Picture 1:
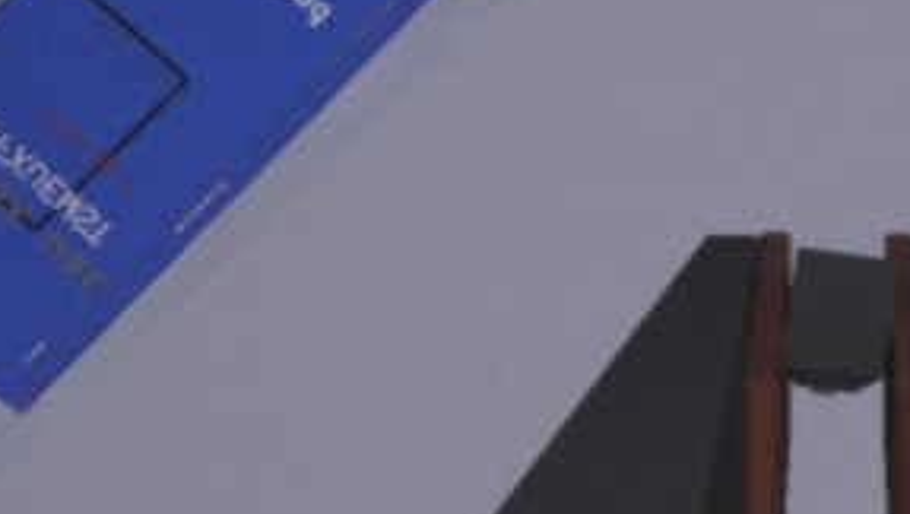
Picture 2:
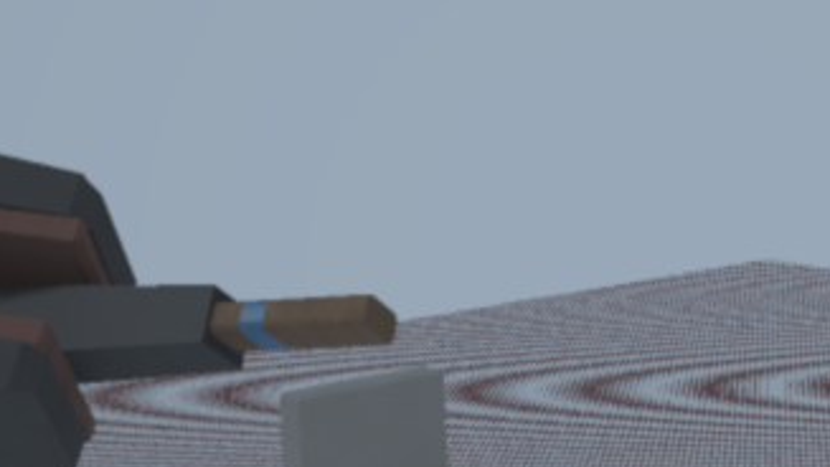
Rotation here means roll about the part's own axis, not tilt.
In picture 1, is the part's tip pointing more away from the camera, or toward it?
away

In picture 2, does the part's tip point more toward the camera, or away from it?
toward

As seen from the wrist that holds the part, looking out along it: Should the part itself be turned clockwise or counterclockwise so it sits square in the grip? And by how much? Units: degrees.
counterclockwise, 7°
